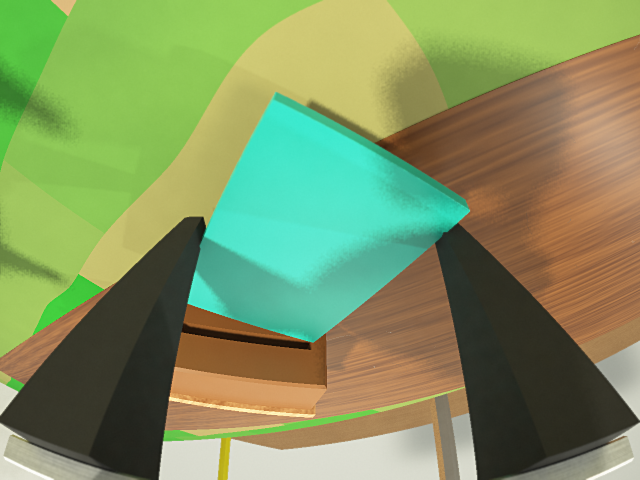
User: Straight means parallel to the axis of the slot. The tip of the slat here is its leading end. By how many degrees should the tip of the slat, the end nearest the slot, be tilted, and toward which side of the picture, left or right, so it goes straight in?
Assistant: 17° to the right

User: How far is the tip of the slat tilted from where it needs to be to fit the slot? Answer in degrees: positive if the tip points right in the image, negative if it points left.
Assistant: -17°

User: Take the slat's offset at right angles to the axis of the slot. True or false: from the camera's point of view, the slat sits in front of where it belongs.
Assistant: True

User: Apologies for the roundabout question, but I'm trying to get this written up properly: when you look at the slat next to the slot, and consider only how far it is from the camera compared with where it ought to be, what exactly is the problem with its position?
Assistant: It's too close to the camera
